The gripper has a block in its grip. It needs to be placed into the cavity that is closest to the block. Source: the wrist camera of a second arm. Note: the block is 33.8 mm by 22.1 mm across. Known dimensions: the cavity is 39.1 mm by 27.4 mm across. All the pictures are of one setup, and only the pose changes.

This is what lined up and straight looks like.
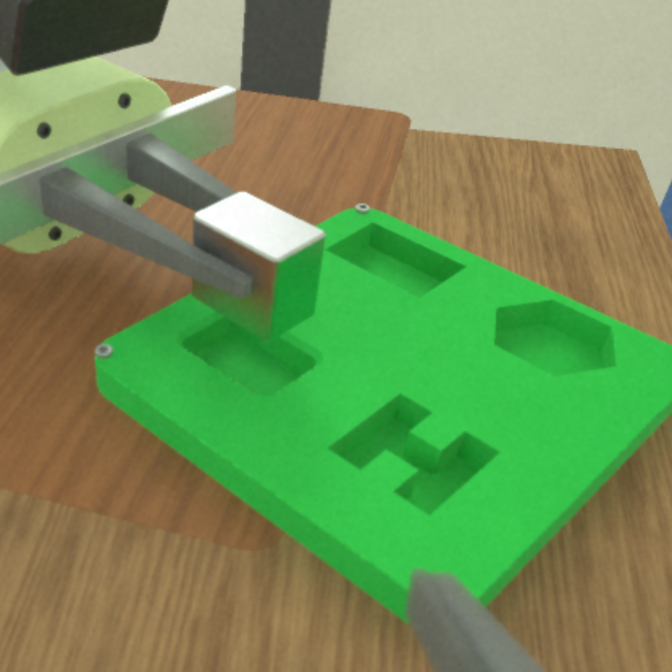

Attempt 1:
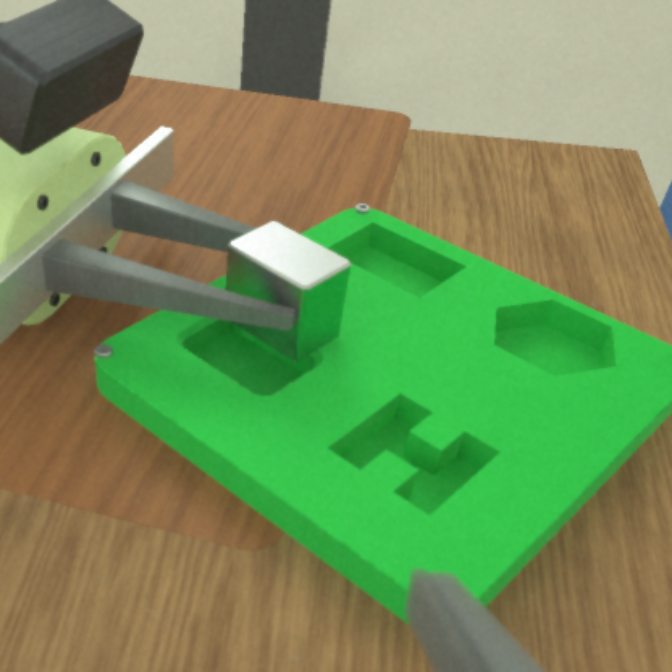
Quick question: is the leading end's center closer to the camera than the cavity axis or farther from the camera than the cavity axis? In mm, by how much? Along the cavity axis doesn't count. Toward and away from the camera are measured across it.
Farther, 12.1 mm
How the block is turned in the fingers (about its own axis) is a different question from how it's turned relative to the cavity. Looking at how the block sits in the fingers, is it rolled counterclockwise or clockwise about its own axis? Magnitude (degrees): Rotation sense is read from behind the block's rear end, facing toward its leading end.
Clockwise, 22°
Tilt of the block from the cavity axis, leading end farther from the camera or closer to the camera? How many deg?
0°
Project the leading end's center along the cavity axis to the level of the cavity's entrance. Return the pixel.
(280, 328)

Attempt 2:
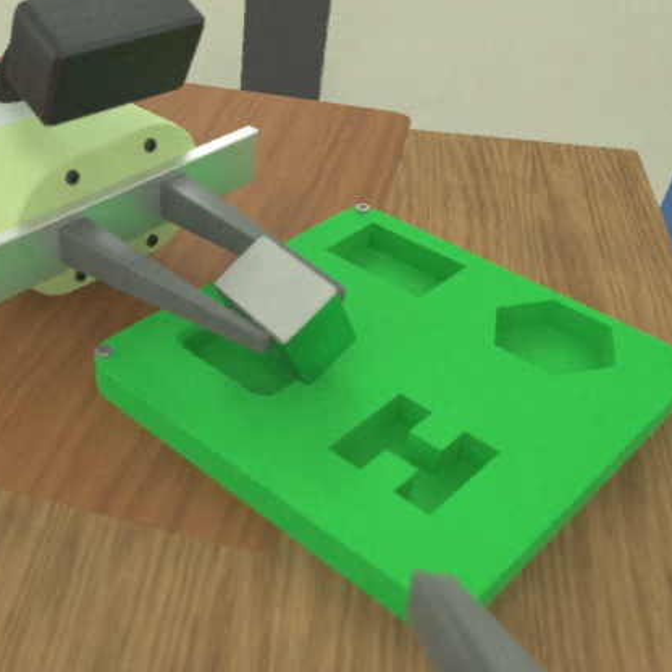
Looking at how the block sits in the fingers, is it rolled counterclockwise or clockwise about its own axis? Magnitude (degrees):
Clockwise, 9°
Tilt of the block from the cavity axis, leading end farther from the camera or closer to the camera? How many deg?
Farther, 24°
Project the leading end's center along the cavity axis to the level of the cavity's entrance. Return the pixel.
(296, 349)

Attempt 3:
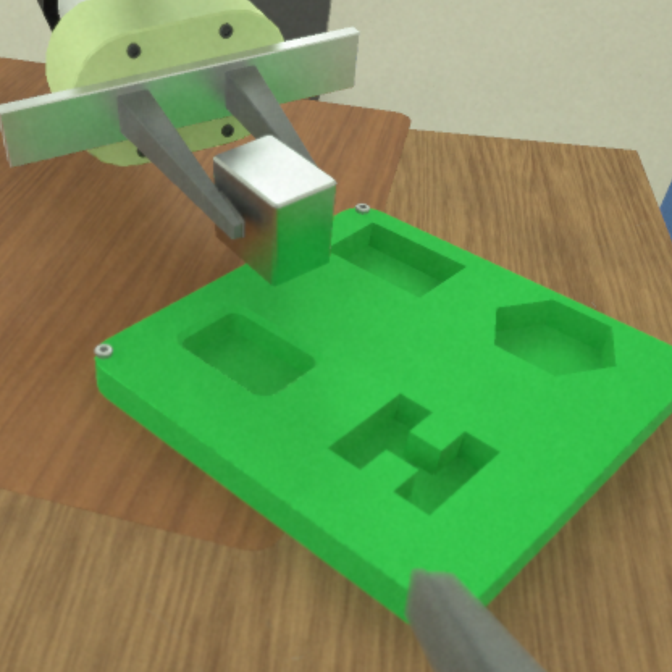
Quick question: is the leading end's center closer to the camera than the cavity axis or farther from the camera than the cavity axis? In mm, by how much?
Farther, 17.8 mm
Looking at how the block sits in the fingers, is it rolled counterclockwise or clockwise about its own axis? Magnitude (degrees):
Counterclockwise, 11°
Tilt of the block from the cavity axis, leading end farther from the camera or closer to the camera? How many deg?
Farther, 4°
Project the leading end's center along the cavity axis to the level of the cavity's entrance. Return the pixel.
(264, 316)

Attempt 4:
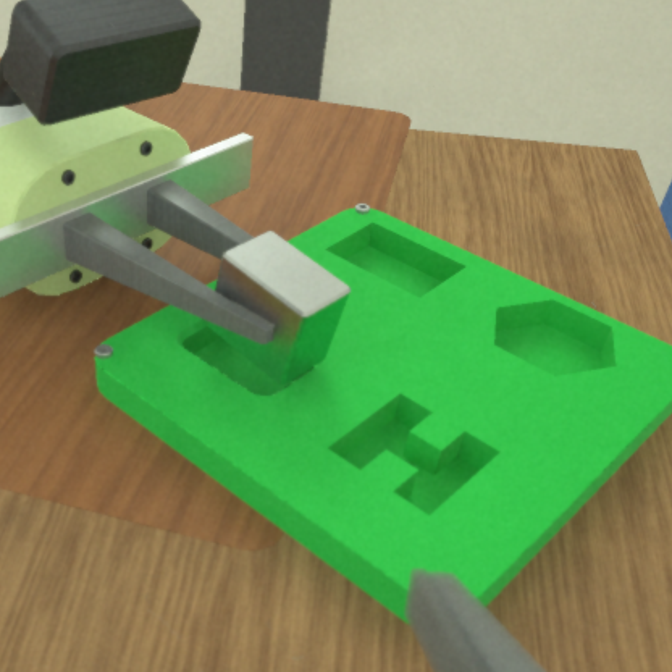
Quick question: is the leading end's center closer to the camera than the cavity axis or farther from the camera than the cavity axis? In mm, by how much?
Closer, 3.7 mm
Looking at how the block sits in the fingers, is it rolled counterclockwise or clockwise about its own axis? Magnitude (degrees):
0°
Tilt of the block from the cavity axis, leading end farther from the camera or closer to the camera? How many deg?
Farther, 4°
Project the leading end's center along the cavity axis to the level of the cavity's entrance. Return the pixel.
(264, 356)

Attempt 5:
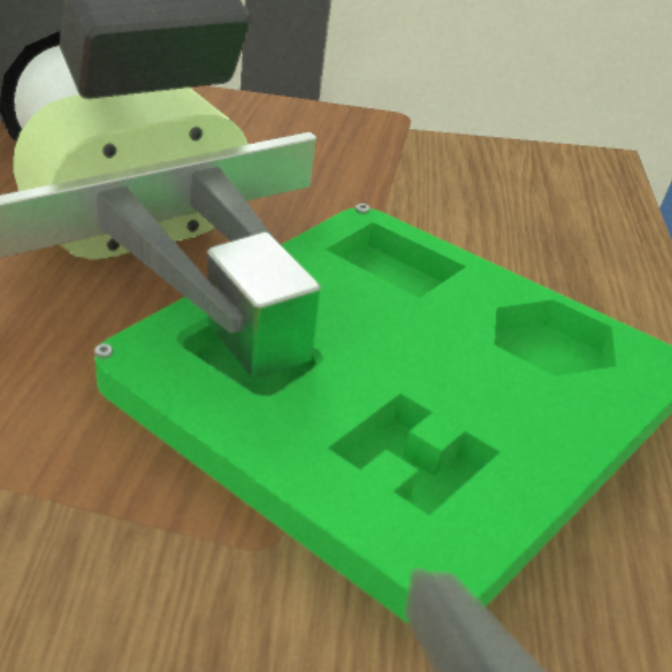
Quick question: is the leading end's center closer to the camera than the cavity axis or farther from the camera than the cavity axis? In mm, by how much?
Farther, 3.1 mm
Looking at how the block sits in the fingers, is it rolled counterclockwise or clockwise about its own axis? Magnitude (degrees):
Clockwise, 2°
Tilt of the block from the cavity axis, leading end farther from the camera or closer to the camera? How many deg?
Farther, 2°
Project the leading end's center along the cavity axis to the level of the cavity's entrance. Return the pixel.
(258, 342)

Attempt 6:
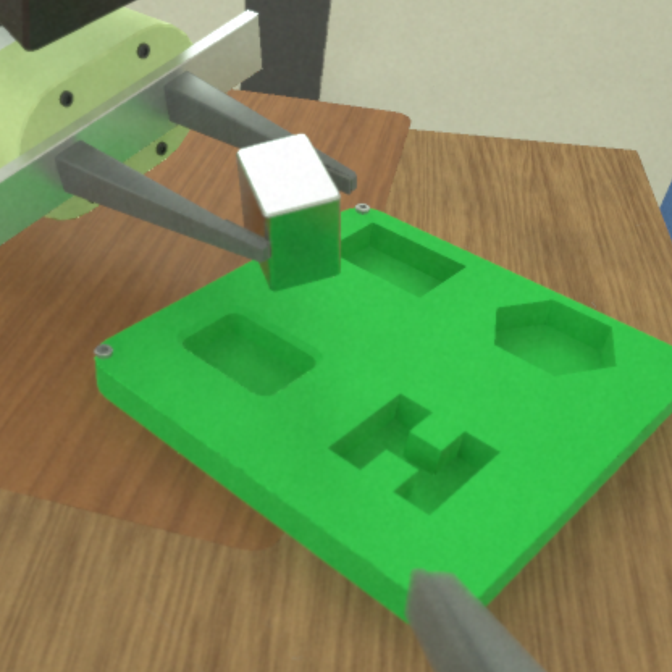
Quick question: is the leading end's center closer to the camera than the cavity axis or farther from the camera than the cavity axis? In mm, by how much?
Farther, 14.0 mm
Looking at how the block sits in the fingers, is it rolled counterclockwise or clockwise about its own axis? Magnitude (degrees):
Clockwise, 32°
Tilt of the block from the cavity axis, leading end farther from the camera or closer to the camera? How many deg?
Farther, 8°
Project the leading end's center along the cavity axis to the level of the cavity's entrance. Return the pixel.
(282, 325)

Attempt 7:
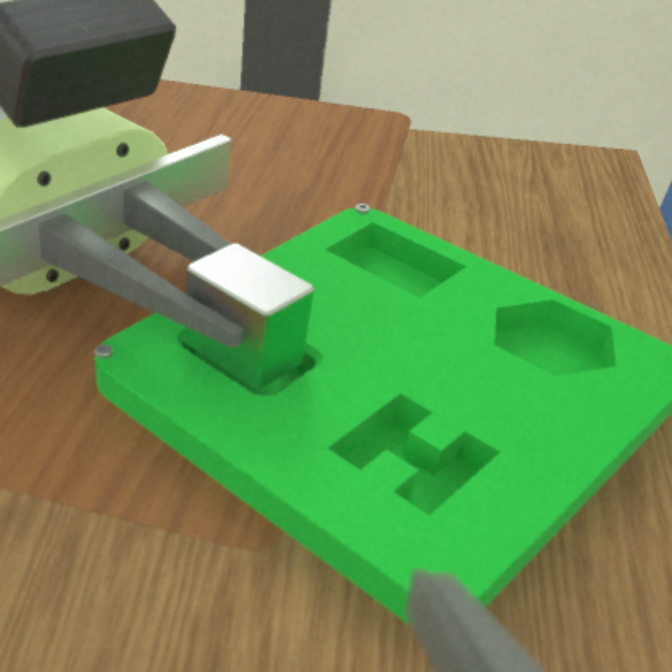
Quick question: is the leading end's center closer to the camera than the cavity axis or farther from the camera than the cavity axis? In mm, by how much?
Closer, 3.6 mm
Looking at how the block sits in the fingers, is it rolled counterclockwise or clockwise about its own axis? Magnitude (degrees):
0°
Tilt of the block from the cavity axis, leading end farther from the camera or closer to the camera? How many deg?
Closer, 1°
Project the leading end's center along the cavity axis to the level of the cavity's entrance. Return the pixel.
(242, 354)
